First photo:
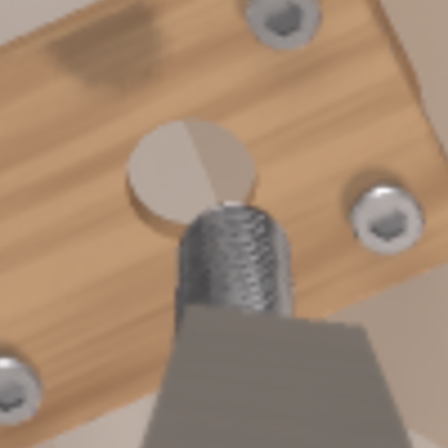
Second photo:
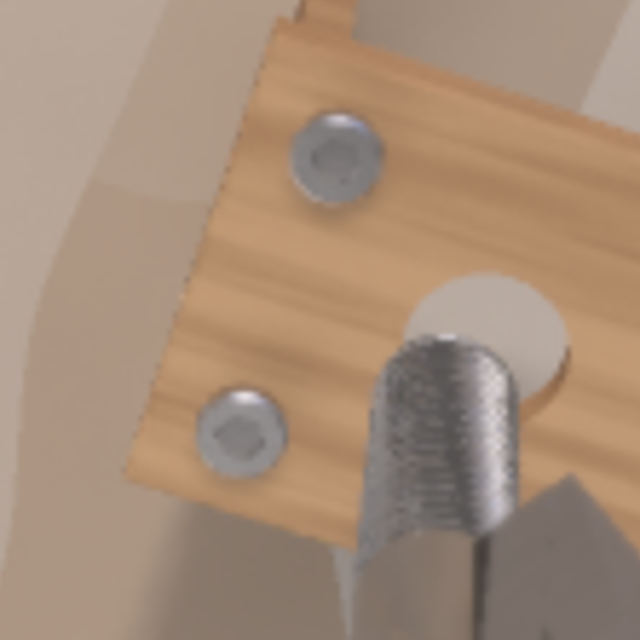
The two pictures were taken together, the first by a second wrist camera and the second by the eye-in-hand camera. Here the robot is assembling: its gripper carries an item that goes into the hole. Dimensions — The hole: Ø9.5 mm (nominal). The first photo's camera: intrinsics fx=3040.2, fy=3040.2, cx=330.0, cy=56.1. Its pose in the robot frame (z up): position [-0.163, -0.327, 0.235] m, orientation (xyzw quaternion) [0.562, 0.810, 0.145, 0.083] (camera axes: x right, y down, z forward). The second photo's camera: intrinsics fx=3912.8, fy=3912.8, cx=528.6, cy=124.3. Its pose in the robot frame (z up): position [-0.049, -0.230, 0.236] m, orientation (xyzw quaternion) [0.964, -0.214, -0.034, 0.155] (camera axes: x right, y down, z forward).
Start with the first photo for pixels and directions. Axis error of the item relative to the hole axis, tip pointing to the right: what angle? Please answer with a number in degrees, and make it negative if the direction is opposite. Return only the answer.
0
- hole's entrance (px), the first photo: (191, 181)
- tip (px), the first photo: (234, 253)
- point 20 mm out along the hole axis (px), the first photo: (186, 292)
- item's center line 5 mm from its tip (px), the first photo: (234, 282)
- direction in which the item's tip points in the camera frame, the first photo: [-0.03, -0.33, 0.94]
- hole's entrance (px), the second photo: (485, 352)
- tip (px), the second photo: (445, 399)
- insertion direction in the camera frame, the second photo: [0.00, -0.31, 0.95]
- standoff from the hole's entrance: 13 mm
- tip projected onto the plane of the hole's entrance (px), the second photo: (450, 313)
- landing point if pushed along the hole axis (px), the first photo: (234, 184)
